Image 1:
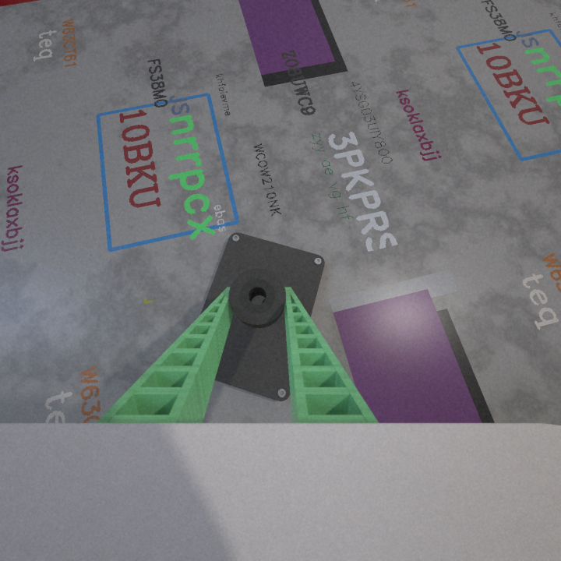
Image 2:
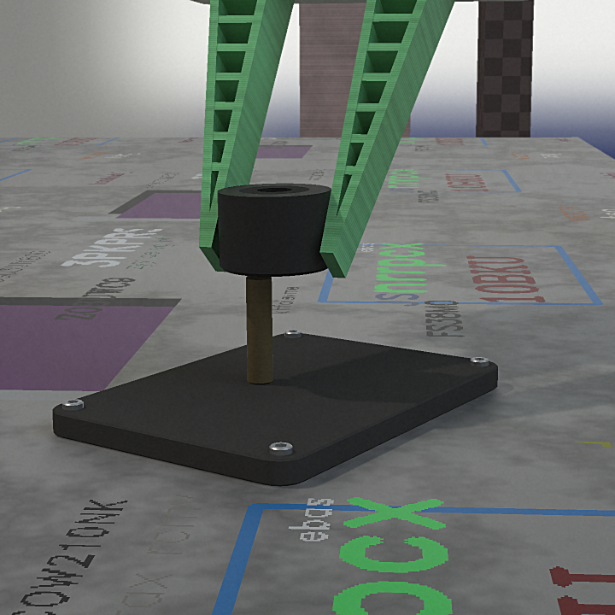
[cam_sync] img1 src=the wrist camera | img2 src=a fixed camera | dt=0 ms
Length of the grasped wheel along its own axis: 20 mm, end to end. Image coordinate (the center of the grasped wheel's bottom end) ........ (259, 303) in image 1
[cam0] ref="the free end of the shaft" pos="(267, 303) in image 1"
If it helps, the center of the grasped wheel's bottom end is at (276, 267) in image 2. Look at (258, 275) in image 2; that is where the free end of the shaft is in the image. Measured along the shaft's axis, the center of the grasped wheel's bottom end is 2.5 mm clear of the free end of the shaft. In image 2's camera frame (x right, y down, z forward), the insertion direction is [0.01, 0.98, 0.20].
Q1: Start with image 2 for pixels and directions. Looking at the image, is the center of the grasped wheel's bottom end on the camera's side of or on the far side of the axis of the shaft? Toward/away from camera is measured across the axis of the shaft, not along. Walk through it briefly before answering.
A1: Lower end at (276, 267), shaft at (258, 275)
Gap along the axis ≈ 2.5 mm
Pushed straight on, it lands at (276, 276)
Its miss has a component of 0.9 px towards the camera
Scale that way ≈ 0.69 px/mm
Offset = 0.9 / 0.69 = 1.3 mm
=> camera's side
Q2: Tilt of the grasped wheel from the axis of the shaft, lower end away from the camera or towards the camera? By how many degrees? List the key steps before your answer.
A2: If it were straight, the grasped wheel would be seen about 80° from end-on
It's seen about 80° from end-on
Its rear end leans 80 - 80 = 0°
=> 0°
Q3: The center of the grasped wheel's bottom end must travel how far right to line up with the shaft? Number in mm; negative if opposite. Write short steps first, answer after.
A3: Lower end at (276, 267), shaft at (258, 275)
Gap along the axis ≈ 2.5 mm
Pushed straight on, it lands at (276, 276)
Its miss has a component of 17.5 px right
Scale that way ≈ 3.86 px/mm
Offset = 17.5 / 3.86 = 4.5 mm
=> -4.5
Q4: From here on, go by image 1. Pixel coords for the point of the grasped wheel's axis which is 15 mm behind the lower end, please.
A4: (257, 297)
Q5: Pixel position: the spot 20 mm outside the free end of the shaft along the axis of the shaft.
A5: (266, 296)
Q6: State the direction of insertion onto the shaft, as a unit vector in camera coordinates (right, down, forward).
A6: [0.00, 0.25, 0.97]
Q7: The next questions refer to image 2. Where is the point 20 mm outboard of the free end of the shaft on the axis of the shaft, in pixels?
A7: (257, 199)
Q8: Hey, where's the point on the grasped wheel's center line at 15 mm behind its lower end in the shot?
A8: (274, 209)
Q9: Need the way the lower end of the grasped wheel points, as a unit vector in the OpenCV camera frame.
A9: [0.02, 0.98, 0.20]
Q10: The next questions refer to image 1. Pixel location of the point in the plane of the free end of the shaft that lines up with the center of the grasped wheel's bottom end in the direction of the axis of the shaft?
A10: (259, 303)
